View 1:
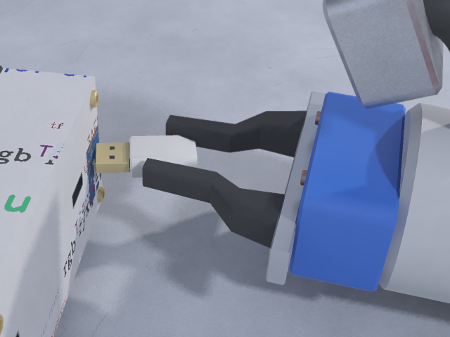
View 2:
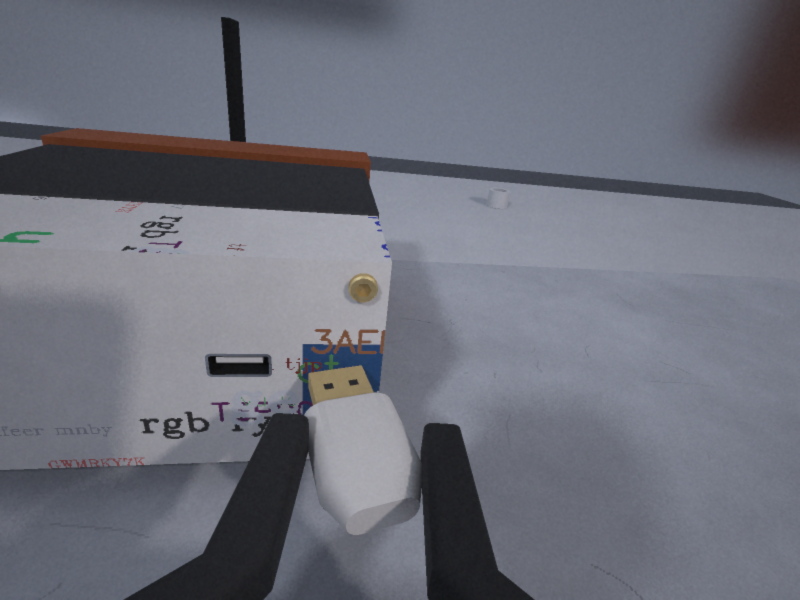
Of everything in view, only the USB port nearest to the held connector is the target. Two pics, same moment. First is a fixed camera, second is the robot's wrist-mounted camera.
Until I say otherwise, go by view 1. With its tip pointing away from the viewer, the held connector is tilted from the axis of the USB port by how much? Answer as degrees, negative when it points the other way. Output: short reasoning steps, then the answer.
If it were straight, the held connector would be seen about 78° from end-on
It's seen about 87° from end-on
Its tail end leans 87 - 78 = 9° away from the viewer, so its tip points toward the viewer
Answer: -9
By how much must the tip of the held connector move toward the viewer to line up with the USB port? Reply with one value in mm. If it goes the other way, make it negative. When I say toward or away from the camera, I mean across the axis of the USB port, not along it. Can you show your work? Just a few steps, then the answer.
View 1: tip at x=96, y=158, USB port at x=77, y=190
View 2: tip at x=335, y=376, USB port at x=239, y=365
Let g be the gap along the axis, d the offset away from view 1's camera, and s the offset downward in view 1
s ≈ -11.6 mm
In view 1 it looks 5.2 mm out along the axis: 0.97 g + 0.23 d + 0.01 s = 5.2
In view 2 it looks 20.3 mm across the axis (right is positive): 0.93 d - 0.38 s = 20.3
Solving: g = 1.4 mm, d = 17.1 mm
Answer: 17.1
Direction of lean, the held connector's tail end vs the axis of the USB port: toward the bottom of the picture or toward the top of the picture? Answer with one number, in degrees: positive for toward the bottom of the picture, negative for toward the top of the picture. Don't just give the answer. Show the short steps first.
Tip at x=96, y=158
30 mm back along its center line: x=180, y=155
If it were straight, that would be at x=179, y=166
The difference has a component of 11.1 px toward the top of the picture
At about 2.78 px/mm, that's 11.1 / 2.78 = 4.0 mm
Its tail end leans asin(4.0 / 30) = 8° that way, so its tip points toward the bottom of the picture
Answer: -8
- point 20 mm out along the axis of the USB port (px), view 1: x=137, y=196
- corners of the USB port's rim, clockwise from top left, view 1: x=81, y=172, x=82, y=183, x=73, y=207, x=72, y=196
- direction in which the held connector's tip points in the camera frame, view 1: [-0.99, 0.03, -0.12]
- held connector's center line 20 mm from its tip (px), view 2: x=358, y=441
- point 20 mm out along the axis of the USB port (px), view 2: x=217, y=433
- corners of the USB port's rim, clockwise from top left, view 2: x=207, y=356, x=268, y=356, x=269, y=374, x=209, y=374
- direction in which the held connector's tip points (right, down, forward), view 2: [-0.33, -0.46, 0.82]
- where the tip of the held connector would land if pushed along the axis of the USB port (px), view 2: x=335, y=372
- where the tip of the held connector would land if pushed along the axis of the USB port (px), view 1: x=92, y=157
